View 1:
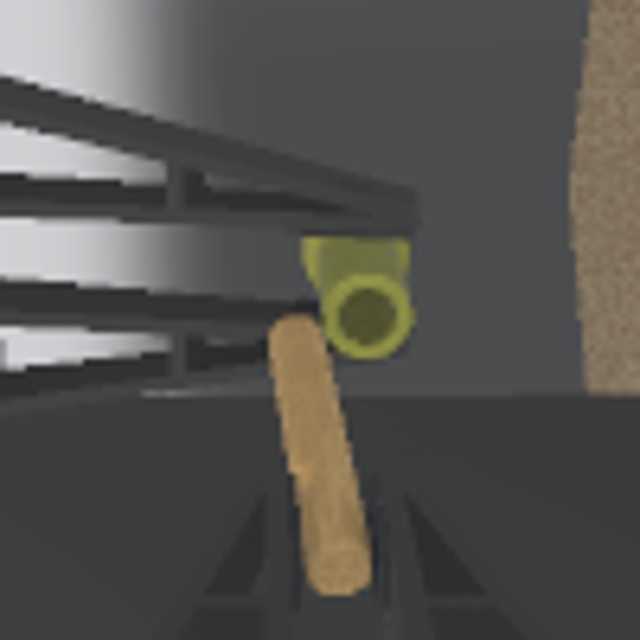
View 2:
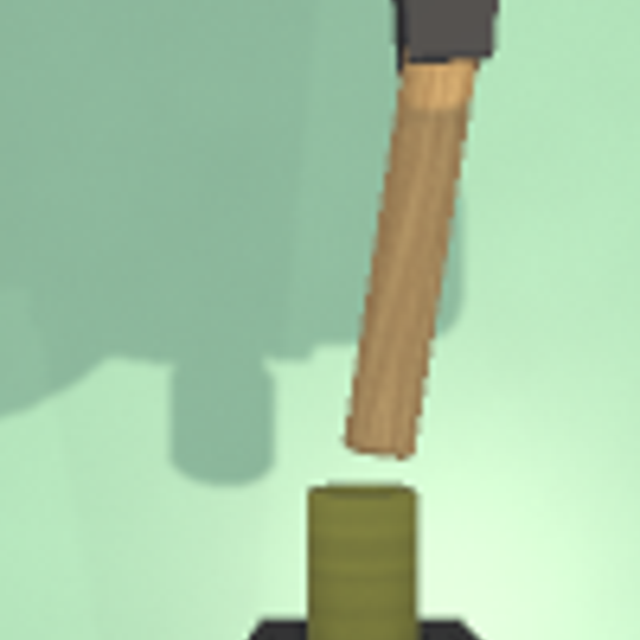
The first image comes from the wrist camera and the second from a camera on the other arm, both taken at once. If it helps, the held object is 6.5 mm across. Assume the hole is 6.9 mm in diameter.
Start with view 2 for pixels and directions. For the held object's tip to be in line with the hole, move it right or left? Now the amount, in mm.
Left, 1.4 mm
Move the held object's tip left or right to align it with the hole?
Left
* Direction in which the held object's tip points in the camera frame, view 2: [-0.15, 0.98, 0.11]
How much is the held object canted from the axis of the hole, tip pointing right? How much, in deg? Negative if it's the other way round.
-9
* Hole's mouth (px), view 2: [362, 489]
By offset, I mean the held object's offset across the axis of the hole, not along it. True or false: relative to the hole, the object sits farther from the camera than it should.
False
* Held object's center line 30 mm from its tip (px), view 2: [432, 113]
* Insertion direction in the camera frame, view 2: [0.01, 0.98, 0.19]
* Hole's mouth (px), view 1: [367, 318]
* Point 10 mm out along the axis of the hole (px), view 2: [361, 382]
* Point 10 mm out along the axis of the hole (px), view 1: [372, 346]
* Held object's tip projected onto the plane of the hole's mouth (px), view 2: [377, 500]
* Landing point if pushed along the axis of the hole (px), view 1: [294, 326]
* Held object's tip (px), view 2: [377, 456]
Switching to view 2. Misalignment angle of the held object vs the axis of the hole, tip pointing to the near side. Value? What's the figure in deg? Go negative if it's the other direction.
5
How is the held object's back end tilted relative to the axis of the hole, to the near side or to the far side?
Far side
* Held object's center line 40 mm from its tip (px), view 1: [334, 537]
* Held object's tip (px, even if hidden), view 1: [295, 337]
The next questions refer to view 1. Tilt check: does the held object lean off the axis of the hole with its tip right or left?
Left
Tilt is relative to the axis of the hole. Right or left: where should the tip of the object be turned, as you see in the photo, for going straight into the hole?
right
